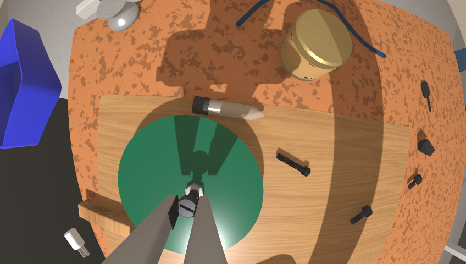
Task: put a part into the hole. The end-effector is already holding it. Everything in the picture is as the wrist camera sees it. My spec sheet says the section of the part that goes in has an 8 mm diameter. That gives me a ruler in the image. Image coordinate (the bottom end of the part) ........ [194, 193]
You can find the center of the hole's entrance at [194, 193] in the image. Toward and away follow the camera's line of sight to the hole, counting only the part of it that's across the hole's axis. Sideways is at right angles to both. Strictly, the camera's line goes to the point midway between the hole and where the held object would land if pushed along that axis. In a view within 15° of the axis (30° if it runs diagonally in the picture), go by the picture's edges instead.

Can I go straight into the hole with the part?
Yes. It's lined up and straight, so guide it straight in.
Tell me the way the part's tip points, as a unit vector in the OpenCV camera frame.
[-0.02, -0.02, 1.00]
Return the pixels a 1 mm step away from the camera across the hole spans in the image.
1.1
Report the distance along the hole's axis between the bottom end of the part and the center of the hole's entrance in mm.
0.2 mm
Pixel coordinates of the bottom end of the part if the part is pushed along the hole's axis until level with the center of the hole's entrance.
[194, 193]
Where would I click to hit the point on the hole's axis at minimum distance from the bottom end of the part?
[194, 193]
